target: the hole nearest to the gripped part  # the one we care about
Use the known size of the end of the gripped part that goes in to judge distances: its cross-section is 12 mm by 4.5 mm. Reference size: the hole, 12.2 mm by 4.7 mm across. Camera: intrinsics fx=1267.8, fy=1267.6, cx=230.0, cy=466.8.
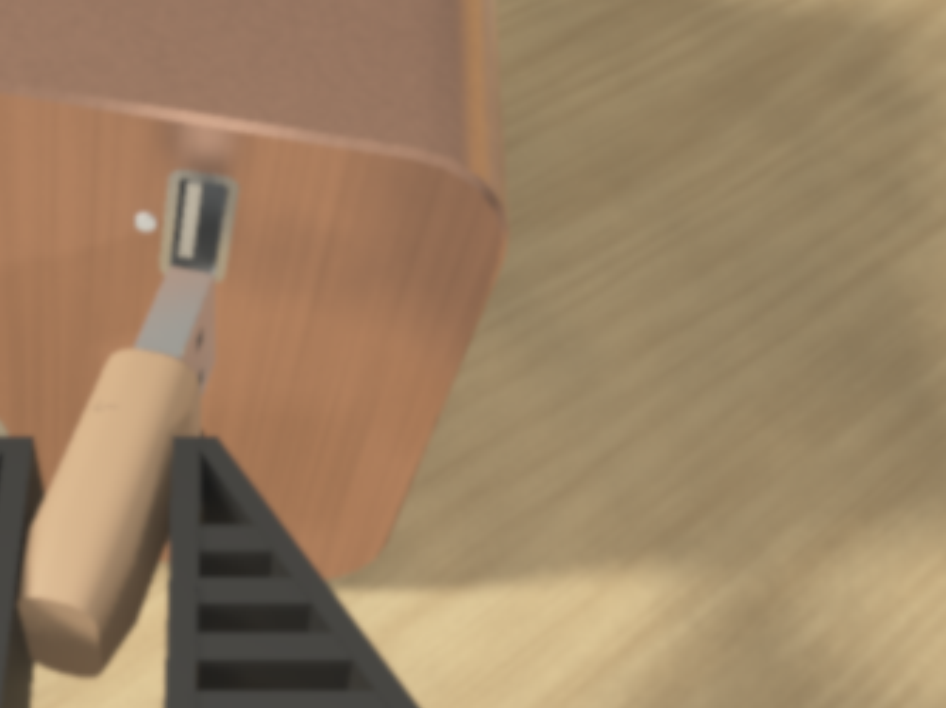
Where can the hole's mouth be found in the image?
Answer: (197, 228)

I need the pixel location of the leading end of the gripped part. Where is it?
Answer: (193, 314)

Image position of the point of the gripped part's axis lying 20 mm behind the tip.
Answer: (129, 470)

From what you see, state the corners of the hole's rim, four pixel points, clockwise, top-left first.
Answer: (179, 177), (229, 185), (214, 276), (168, 269)

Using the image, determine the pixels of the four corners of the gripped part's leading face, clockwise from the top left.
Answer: (169, 264), (215, 272), (215, 362), (172, 353)

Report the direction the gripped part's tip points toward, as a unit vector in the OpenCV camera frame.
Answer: [0.26, -0.75, 0.61]

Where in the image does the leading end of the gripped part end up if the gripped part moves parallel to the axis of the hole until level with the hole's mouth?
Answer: (202, 254)

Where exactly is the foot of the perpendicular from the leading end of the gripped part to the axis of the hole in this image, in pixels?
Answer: (188, 289)

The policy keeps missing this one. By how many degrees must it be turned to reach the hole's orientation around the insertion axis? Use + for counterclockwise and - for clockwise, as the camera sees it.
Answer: -7°

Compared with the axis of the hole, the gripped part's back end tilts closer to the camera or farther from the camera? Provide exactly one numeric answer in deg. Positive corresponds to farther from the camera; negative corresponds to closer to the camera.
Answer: -1

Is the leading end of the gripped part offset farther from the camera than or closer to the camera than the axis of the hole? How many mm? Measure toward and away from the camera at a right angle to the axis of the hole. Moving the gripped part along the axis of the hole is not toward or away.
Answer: 3.4 mm farther

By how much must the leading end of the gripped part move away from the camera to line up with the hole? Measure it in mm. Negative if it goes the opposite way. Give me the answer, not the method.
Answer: -3.4

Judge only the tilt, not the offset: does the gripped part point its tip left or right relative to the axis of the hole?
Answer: right

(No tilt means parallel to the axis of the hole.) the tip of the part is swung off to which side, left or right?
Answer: right

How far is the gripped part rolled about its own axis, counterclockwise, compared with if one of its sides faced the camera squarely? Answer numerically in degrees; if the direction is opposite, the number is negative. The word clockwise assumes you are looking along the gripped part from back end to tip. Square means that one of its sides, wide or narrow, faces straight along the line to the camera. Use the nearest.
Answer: 17
